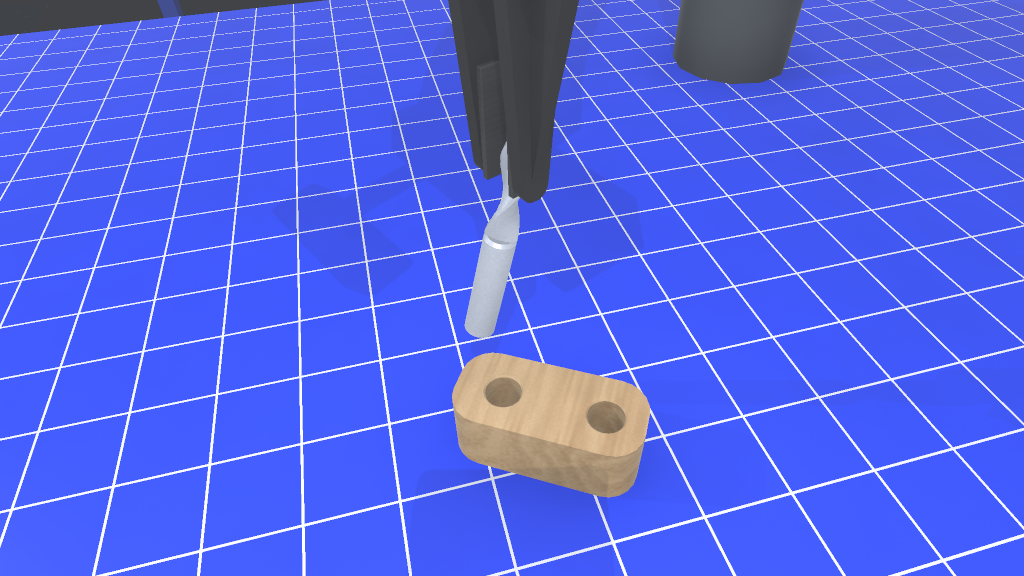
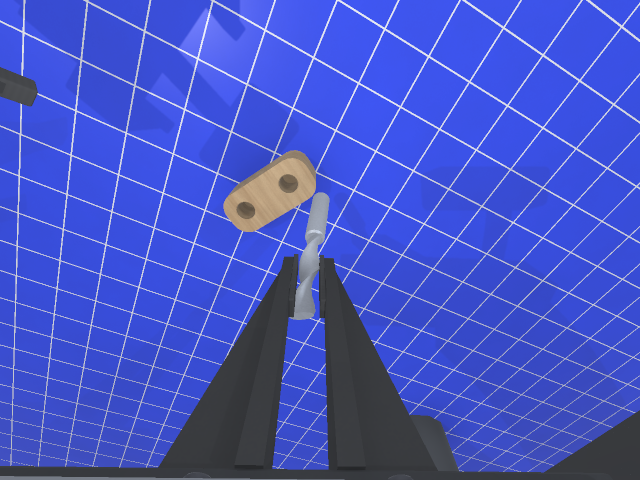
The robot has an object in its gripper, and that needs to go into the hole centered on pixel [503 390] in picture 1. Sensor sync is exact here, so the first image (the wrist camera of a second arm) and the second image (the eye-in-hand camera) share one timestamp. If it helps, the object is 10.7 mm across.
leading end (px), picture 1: (479, 328)
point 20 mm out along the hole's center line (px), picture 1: (501, 352)
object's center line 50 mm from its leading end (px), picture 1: (506, 212)
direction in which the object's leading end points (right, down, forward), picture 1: [-0.20, 0.74, 0.64]
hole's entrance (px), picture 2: (288, 184)
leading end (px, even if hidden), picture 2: (321, 198)
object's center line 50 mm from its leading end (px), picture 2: (312, 249)
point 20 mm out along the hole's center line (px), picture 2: (285, 194)
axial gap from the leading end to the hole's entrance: 8.4 mm
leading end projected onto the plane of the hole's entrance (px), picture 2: (321, 194)
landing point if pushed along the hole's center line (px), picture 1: (480, 344)

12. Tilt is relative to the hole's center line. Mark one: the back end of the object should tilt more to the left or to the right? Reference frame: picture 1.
left

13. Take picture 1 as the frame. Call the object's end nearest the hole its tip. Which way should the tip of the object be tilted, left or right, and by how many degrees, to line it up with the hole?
Right, 13 degrees

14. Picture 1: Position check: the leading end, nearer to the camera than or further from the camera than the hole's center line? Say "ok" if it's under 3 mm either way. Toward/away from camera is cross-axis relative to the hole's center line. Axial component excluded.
further

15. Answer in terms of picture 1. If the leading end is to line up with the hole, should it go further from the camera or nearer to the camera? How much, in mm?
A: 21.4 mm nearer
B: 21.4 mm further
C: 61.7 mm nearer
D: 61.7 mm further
A

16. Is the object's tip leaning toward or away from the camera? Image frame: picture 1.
It's leaning toward the camera.

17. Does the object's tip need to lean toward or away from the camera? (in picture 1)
It needs to lean away from the camera.

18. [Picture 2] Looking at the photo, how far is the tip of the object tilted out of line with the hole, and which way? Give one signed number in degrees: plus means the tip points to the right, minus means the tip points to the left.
4°

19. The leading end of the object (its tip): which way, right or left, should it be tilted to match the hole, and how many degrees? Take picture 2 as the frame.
Left, 4°

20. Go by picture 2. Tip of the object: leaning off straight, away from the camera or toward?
Toward
